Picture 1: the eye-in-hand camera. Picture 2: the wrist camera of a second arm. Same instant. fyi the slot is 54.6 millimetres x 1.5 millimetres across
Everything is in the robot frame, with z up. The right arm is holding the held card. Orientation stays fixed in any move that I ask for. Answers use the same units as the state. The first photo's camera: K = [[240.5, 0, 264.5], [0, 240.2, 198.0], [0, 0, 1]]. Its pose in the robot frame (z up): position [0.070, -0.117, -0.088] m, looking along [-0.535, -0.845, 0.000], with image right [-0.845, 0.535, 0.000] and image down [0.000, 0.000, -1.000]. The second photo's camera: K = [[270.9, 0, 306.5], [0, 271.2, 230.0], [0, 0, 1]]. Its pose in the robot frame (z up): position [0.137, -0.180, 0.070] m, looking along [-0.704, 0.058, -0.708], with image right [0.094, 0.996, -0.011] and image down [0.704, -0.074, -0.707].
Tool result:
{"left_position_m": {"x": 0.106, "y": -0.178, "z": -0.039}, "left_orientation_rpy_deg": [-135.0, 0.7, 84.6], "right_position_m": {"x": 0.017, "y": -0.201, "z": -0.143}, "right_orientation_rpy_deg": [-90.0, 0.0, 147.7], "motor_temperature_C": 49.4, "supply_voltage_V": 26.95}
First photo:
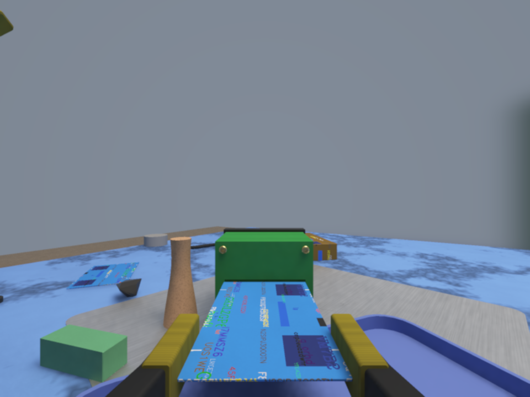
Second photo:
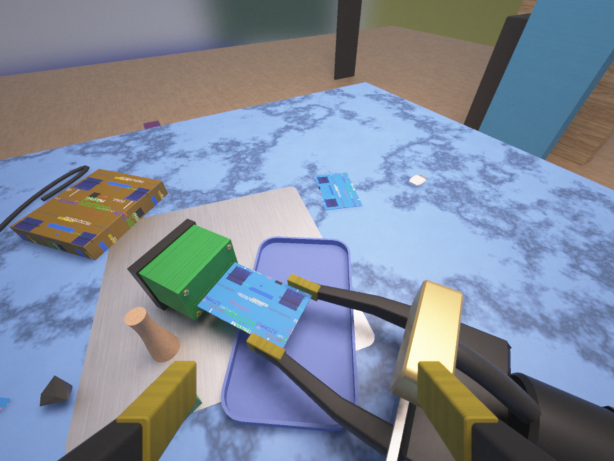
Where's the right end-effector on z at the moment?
-0.143 m

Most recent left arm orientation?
[-135.0, 0.7, 84.6]

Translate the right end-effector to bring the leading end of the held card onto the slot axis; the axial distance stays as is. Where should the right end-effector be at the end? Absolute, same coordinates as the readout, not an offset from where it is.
{"x": 0.017, "y": -0.201, "z": -0.143}
